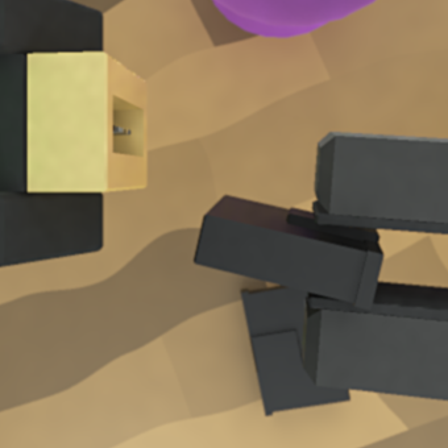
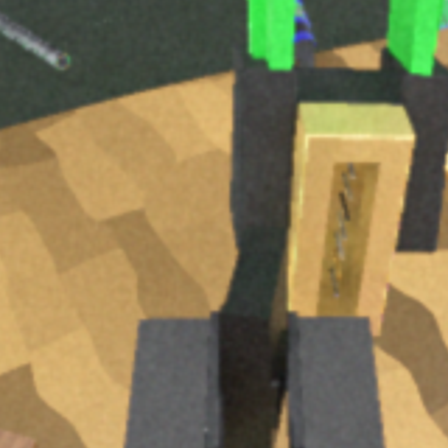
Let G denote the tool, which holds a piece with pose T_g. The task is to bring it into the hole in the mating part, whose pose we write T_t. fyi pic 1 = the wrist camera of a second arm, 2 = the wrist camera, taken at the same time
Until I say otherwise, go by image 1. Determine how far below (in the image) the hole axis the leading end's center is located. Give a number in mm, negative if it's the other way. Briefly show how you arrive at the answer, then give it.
Leading end at (209, 225), hole at (129, 128)
Gap along the axis ≈ 11.0 mm
Pushed straight in, it lands at (133, 224)
Its miss has a component of 95.7 px down in the image
Scale that way ≈ 6.9 px/mm
Offset = 95.7 / 6.9 = 13.9 mm
Answer: 13.9

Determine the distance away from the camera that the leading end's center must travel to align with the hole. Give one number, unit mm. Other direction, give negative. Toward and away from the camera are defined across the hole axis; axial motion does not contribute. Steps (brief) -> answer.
Image 1: leading end at (209, 225), hole at (129, 128)
Image 2: leading end at (268, 307), hole at (346, 244)
Let g be the gap along the axis, d the offset away from image 1's camera, and s the offset downward in image 1
s ≈ 13.9 mm
In image 1 it looks 11.4 mm out along the axis: 0.99 g + 0.13 d - 0.01 s = 11.4
In image 2 it looks 7.1 mm out along the axis: 0.62 g + 0.75 d - 0.23 s = 7.1
Solving: g = 11.1 mm, d = 4.6 mm
Answer: -4.6

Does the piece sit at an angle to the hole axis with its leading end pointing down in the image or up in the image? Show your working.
Leading end at (209, 225)
20 mm back along its center line: (350, 258)
If it were straight, that would be at (354, 226)
The difference has a component of 31.7 px down in the image
At about 7.13 px/mm, that's 31.7 / 7.13 = 4.4 mm
Its tail end leans asin(4.4 / 20) = 13° that way, so its leading end points up in the image
Answer: Up

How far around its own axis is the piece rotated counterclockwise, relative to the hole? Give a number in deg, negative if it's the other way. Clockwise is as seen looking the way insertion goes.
4

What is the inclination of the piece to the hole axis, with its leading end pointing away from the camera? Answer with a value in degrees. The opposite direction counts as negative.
1
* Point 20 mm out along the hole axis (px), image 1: (273, 127)
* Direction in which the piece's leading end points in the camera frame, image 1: [-0.94, -0.22, 0.25]
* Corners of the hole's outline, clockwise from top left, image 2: (334, 161), (380, 162), (356, 317), (315, 317)
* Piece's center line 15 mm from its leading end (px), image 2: (254, 369)
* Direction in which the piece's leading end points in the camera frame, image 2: [0.14, -0.70, 0.70]
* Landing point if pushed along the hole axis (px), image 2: (262, 264)
